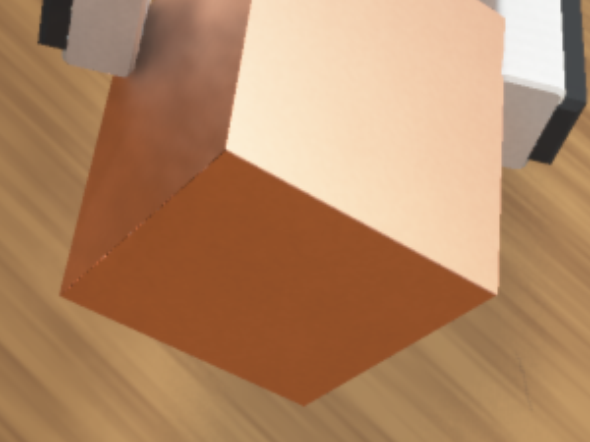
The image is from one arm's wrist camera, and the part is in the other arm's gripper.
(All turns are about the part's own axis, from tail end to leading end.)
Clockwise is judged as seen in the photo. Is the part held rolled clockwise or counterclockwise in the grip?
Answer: clockwise
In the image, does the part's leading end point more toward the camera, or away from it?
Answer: toward
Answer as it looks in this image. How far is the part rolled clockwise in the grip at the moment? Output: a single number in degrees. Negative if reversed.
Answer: 22.7
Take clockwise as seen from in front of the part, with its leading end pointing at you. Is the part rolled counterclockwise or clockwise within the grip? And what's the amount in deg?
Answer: clockwise, 22.7 degrees
